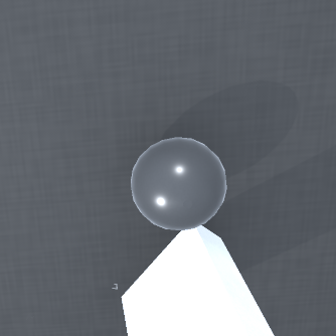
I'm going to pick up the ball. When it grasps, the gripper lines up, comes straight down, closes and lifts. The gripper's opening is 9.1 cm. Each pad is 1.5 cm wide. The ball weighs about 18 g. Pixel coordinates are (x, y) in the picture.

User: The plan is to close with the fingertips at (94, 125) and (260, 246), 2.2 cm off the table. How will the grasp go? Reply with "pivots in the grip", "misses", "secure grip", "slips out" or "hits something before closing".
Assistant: secure grip
